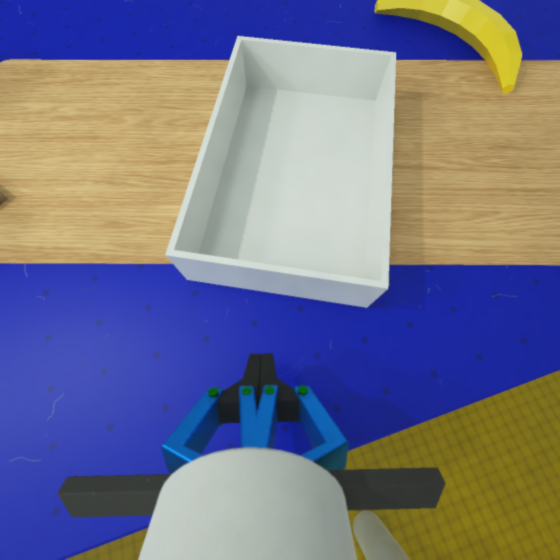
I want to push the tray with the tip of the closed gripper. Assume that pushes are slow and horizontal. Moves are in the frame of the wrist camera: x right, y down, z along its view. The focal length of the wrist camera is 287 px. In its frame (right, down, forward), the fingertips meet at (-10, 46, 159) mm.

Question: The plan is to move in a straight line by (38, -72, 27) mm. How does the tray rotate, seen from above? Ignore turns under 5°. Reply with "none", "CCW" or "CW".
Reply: CCW

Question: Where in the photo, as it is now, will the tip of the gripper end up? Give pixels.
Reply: (322, 239)

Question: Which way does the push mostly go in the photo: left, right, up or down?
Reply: up

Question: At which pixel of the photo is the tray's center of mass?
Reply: (296, 167)

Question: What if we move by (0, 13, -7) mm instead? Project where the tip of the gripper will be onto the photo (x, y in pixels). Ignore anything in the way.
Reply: (261, 392)

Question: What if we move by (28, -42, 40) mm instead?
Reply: (305, 286)
